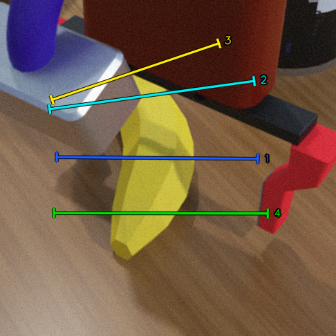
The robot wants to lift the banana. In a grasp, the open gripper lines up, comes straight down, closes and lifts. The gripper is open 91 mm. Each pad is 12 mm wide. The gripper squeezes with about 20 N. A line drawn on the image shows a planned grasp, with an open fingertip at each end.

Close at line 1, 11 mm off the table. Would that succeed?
Yes
